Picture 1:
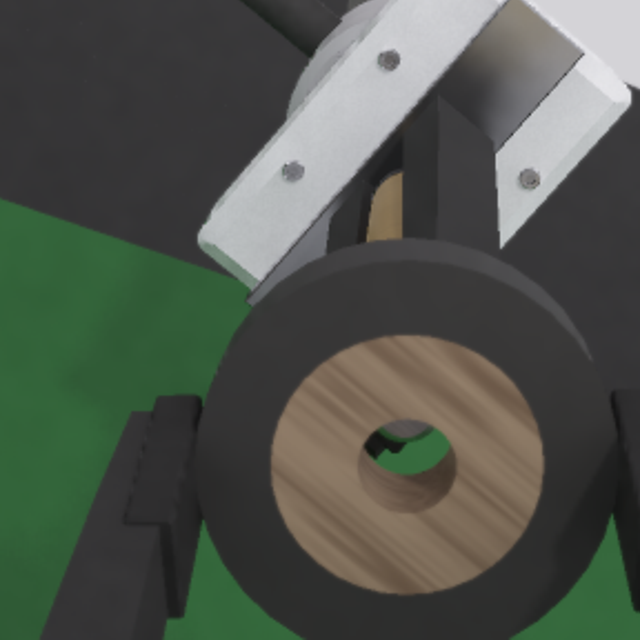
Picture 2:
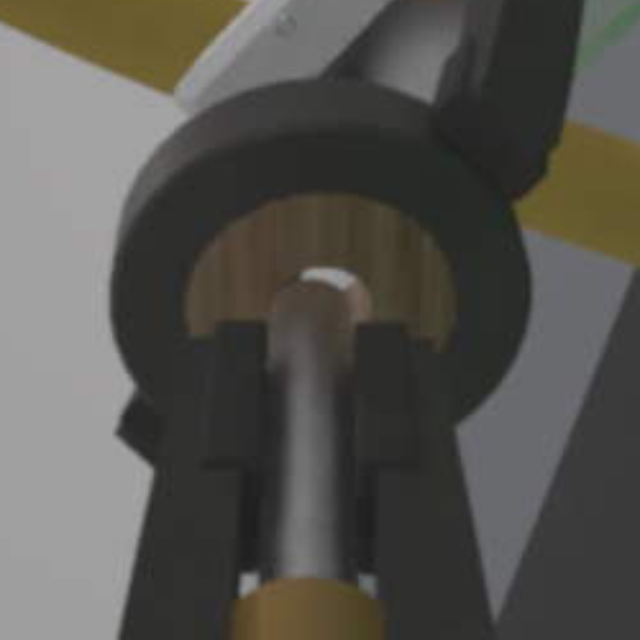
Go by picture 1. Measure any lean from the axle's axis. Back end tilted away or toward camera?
toward
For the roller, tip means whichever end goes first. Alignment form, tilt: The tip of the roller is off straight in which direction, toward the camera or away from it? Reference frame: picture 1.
The tip is off straight by 2° away from the camera.
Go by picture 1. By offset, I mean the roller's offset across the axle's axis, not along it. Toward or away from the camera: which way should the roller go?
Toward the camera
